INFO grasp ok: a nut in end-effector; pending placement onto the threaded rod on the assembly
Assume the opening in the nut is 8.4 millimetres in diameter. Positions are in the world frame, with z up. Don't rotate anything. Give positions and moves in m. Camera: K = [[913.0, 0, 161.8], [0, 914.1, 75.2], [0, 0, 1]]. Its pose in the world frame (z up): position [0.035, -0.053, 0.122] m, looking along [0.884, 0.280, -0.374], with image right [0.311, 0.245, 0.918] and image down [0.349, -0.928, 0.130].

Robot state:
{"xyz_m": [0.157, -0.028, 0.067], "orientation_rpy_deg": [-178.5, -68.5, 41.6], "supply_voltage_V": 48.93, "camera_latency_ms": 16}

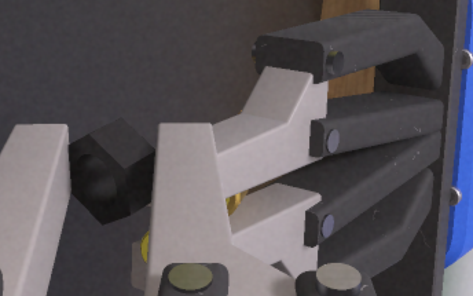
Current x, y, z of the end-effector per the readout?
[0.157, -0.028, 0.067]

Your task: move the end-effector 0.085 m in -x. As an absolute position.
[0.072, -0.028, 0.067]
